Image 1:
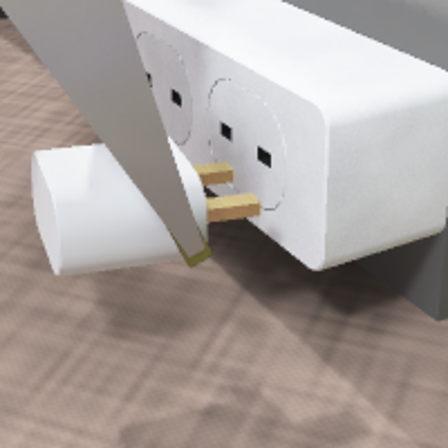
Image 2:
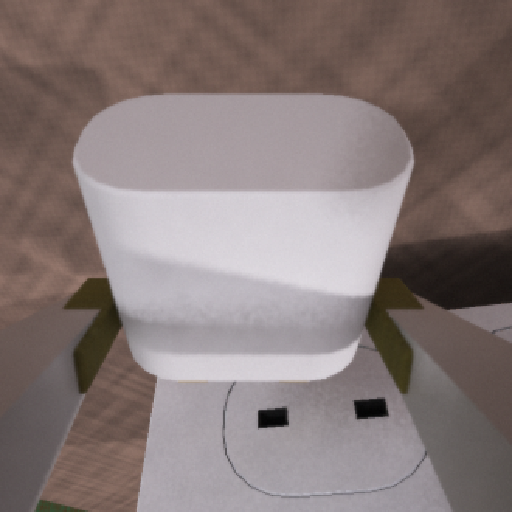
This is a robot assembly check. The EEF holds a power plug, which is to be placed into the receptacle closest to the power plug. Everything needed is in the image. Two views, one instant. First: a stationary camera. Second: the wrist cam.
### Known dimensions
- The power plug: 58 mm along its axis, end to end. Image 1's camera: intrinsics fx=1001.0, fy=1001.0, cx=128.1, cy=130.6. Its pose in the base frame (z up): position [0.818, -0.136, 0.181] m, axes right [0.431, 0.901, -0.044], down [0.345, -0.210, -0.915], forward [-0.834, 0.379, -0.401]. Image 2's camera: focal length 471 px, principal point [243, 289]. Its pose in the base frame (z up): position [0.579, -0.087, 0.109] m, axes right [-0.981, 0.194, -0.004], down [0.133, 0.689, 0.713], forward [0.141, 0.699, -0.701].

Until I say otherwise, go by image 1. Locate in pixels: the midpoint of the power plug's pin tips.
[243, 187]
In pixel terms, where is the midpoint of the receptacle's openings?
[244, 143]
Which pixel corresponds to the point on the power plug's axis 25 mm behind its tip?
[160, 197]
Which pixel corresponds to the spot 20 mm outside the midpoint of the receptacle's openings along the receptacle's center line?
[186, 158]
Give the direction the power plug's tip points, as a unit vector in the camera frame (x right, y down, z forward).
[0.97, -0.10, 0.23]
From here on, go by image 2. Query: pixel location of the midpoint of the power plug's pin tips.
[243, 376]
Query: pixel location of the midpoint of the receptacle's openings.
[321, 413]
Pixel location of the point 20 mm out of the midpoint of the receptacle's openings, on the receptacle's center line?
[312, 361]
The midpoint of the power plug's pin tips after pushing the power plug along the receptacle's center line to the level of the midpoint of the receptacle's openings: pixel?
[251, 399]
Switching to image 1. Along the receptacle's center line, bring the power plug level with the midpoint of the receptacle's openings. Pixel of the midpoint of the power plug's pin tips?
[273, 179]
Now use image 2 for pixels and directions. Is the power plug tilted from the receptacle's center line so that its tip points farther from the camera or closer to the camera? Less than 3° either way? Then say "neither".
Farther
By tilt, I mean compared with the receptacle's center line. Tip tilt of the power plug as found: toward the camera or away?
As found, the tip is tilted 4° away from the camera.
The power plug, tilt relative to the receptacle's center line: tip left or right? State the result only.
Left
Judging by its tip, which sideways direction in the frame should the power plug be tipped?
Right
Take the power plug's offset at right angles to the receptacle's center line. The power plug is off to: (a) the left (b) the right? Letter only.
a
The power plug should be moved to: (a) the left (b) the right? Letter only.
b
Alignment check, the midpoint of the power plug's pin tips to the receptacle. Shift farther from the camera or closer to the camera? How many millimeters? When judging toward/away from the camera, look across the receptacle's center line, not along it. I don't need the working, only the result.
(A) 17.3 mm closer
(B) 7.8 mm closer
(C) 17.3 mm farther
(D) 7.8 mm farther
B
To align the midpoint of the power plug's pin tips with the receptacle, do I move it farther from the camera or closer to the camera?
Closer
